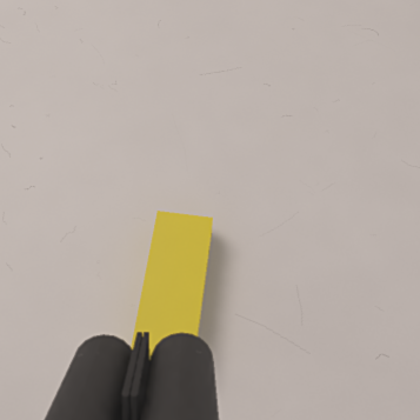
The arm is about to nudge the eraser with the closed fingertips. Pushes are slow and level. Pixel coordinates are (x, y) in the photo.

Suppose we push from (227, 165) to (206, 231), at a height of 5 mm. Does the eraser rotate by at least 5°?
No.
